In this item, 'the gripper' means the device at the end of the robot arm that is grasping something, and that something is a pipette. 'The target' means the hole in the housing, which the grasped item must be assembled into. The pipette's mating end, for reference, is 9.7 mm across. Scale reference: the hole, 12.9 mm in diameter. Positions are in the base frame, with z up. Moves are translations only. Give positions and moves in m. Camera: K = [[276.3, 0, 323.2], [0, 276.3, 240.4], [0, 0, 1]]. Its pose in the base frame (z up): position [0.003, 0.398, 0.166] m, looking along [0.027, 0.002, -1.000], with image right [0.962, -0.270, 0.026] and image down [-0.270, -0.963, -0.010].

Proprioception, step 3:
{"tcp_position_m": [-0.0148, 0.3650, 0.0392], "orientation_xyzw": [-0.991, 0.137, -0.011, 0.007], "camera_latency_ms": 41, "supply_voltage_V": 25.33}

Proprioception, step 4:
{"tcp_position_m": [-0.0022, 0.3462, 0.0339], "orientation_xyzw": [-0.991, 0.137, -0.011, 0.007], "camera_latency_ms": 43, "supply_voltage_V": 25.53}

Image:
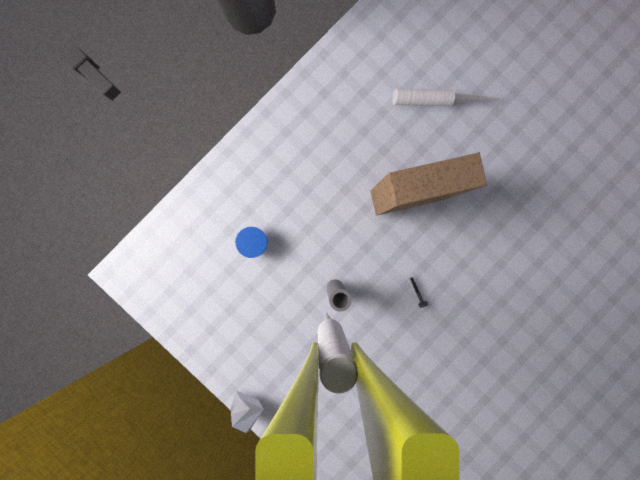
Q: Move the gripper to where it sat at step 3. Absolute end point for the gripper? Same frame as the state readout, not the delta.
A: [-0.0148, 0.3650, 0.0392]
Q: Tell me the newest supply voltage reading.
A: 25.53 V
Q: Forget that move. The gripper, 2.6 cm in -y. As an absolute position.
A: [-0.0022, 0.3202, 0.0339]
